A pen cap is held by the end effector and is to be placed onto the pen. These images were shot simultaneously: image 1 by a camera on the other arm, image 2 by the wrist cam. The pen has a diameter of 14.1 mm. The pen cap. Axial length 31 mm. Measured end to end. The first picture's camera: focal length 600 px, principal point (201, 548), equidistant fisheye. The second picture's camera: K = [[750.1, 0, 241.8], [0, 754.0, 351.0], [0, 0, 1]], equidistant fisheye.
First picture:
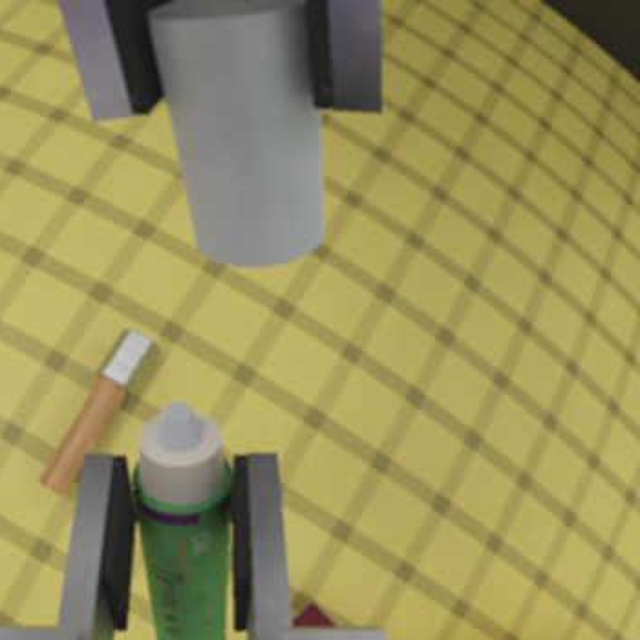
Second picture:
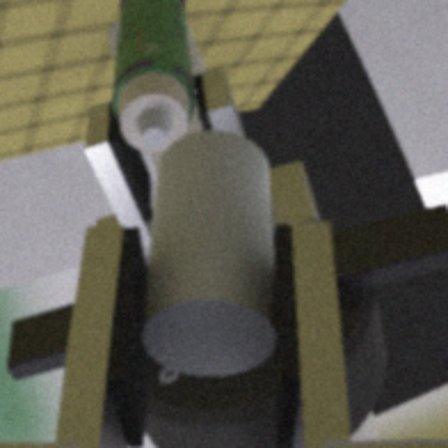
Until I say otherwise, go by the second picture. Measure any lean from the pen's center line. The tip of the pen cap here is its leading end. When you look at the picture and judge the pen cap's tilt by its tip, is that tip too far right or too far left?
The tip is too far right.
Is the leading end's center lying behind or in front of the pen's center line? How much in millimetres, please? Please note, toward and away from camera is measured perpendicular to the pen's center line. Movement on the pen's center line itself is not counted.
8.4 mm in front
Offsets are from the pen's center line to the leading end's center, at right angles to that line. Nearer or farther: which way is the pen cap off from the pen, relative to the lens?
Nearer
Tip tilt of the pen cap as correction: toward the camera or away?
As correction, the tip should be tilted 9.6° away from the camera.
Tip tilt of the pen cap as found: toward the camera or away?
As found, the tip is tilted 9.6° toward the camera.
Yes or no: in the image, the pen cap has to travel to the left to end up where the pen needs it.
Yes
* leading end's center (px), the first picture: (259, 232)
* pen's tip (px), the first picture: (178, 410)
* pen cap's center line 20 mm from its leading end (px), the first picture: (242, 89)
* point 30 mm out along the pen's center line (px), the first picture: (169, 220)
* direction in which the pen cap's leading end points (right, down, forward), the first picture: [0.15, 0.47, 0.87]
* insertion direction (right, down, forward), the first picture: [0.01, 0.59, 0.81]
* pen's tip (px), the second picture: (154, 137)
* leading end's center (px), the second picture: (213, 171)
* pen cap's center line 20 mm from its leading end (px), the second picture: (210, 274)
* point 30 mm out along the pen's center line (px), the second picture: (157, 237)
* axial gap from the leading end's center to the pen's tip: 25.8 mm
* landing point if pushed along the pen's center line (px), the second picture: (202, 93)
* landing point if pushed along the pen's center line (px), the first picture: (251, 386)
